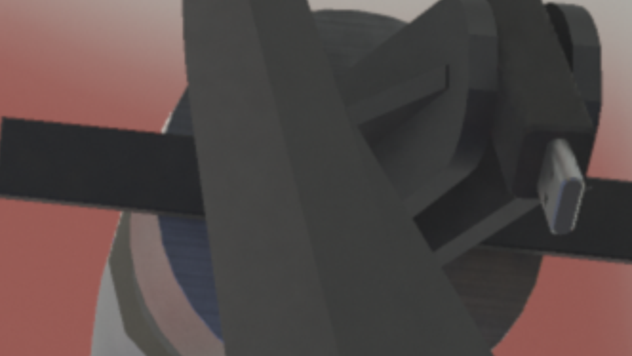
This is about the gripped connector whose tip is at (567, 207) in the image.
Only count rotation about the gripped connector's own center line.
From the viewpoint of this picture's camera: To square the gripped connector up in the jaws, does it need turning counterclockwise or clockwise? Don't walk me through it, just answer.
Clockwise
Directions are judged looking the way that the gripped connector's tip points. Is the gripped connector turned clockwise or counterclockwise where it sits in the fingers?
Clockwise
